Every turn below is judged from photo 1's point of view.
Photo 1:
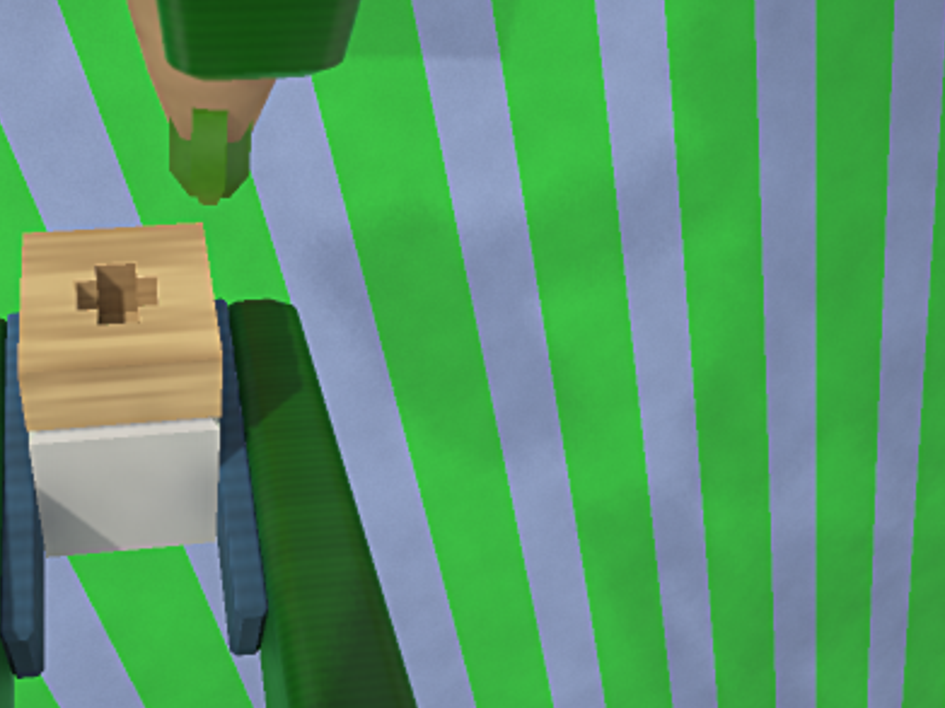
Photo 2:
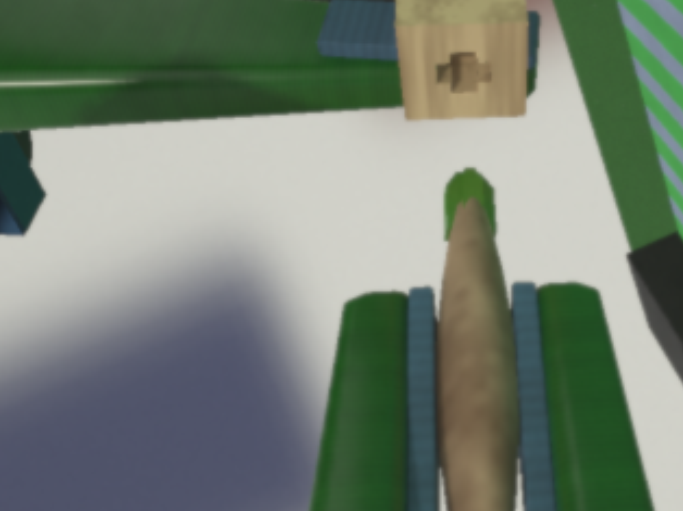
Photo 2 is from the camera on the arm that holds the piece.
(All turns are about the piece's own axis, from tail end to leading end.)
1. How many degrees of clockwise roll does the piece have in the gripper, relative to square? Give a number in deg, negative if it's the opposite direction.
10

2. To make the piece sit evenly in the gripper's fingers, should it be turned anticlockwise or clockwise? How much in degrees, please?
10° anticlockwise
